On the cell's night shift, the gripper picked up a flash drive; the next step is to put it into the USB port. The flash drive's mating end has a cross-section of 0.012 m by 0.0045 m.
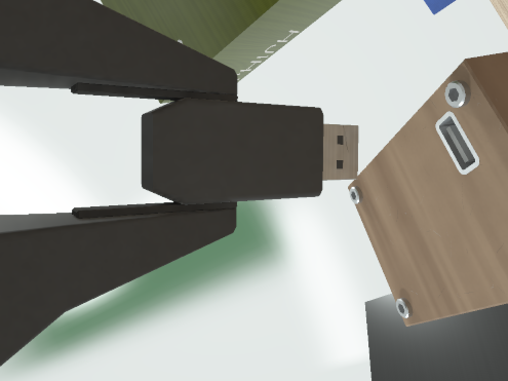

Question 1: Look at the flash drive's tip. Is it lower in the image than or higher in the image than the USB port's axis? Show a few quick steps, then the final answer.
Tip at (351, 152), USB port at (456, 142)
Gap along the axis ≈ 27.1 mm
Pushed straight in, it lands at (453, 131)
Its miss has a component of 11.6 px toward the top of the picture
Scale that way ≈ 4.2 px/mm
Offset = 11.6 / 4.2 = 2.8 mm
=> Higher
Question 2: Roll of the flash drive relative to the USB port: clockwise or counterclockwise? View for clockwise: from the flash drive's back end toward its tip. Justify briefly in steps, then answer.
Across its tip, its midline runs from (350, 178) to (351, 125)
Matched to the USB port, that would run from (361, 175) to (341, 130)
So it's rolled about 30° clockwise
=> Clockwise
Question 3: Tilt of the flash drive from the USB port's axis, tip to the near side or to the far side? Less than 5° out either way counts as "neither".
Far side
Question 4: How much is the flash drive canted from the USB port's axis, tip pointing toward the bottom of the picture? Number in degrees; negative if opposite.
+8
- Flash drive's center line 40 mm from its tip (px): (191, 151)
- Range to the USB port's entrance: 11.8 cm
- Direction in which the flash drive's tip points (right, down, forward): [0.88, -0.02, 0.48]
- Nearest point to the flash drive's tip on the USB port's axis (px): (354, 164)
